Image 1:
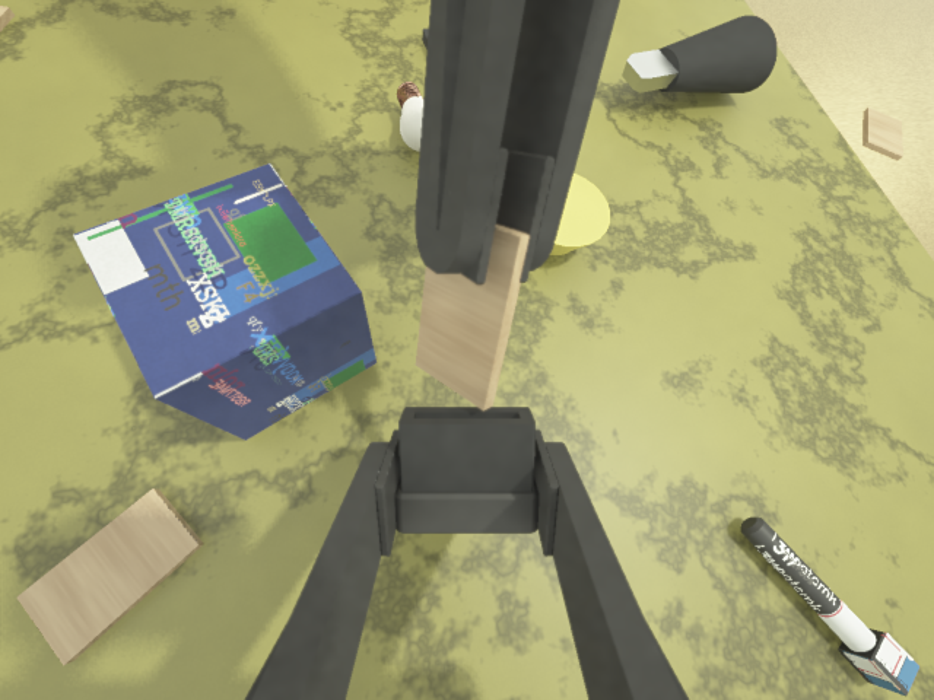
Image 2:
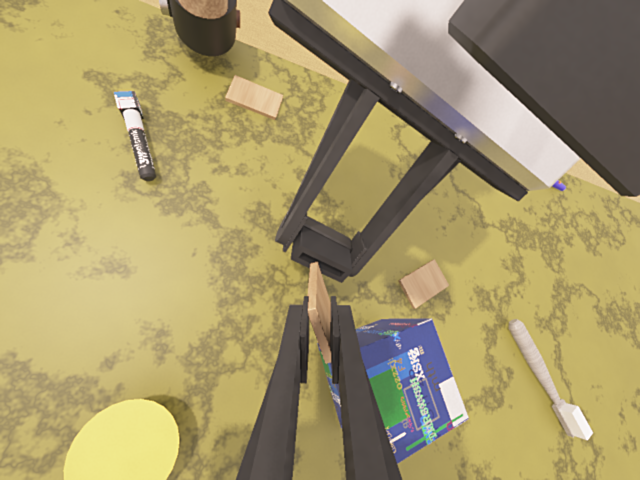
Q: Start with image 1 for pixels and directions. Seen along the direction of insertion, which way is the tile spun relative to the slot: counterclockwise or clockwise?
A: It's spun clockwise.

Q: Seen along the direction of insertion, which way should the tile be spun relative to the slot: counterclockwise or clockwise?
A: It should be spun counterclockwise.

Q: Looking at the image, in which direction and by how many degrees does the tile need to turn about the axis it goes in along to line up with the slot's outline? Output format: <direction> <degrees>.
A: counterclockwise 42

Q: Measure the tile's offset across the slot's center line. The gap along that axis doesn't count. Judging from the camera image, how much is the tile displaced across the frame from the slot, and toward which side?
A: 3.6 mm toward the left

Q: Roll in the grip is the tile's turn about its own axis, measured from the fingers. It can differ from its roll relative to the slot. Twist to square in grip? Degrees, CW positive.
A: +17°

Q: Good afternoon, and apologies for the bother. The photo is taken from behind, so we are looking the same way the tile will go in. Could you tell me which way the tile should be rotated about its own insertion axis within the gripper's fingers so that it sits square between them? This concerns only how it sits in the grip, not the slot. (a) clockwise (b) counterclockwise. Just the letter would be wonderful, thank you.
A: a

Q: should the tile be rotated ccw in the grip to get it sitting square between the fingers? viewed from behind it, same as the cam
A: no

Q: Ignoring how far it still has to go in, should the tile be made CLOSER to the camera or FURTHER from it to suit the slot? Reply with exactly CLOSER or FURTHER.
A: CLOSER

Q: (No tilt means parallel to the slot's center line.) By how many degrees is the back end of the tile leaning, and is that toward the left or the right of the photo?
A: 9°, toward the right.

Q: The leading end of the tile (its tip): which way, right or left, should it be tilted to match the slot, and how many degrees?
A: Right, 9°

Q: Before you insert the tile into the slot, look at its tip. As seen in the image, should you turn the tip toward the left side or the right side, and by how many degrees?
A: The right side, 9 degrees

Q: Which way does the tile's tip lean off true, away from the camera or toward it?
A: Away

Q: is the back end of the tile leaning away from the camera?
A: no

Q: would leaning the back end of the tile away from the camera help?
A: yes
